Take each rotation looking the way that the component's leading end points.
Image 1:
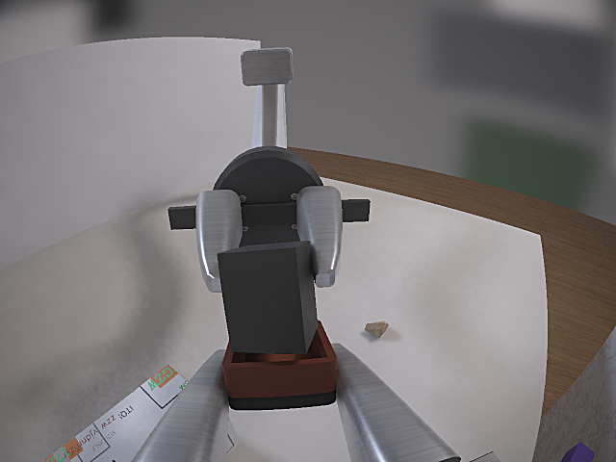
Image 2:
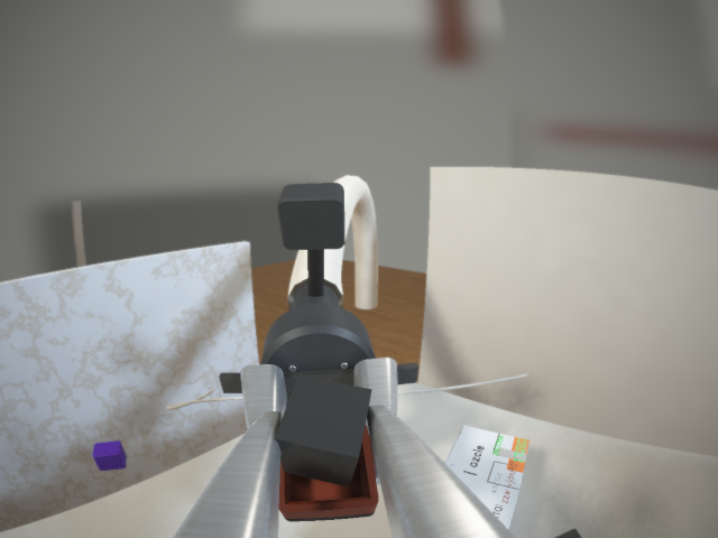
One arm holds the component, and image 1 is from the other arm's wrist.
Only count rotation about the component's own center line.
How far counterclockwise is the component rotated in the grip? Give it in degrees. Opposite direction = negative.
-17
